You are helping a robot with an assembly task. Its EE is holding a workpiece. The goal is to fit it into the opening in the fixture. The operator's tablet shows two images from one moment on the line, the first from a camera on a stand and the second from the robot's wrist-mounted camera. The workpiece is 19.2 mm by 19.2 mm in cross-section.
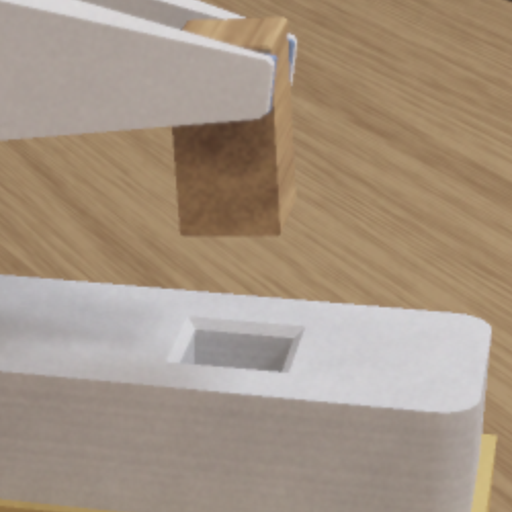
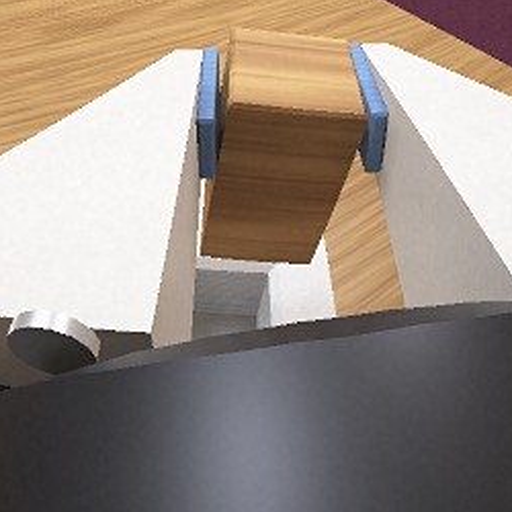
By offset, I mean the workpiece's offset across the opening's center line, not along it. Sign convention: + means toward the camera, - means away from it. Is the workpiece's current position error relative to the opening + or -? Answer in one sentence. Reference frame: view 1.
The error is +.
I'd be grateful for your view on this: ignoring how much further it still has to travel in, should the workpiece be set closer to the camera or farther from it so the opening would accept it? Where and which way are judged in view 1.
farther
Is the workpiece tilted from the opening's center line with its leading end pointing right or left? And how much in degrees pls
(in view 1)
right, 5 degrees
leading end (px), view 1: [238, 219]
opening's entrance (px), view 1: [236, 343]
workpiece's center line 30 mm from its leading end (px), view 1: [229, 67]
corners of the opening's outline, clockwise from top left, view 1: [195, 320], [294, 329], [280, 368], [177, 358]
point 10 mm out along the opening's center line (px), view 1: [238, 296]
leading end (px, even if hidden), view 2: [254, 221]
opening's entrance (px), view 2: [224, 300]
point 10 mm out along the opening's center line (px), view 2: [230, 273]
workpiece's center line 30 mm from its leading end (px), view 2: [287, 102]
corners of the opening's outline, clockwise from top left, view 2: [180, 261], [269, 268], [274, 340], [173, 334]
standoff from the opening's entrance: 26.9 mm
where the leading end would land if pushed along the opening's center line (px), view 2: [236, 301]
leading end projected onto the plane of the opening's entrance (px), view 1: [234, 348]
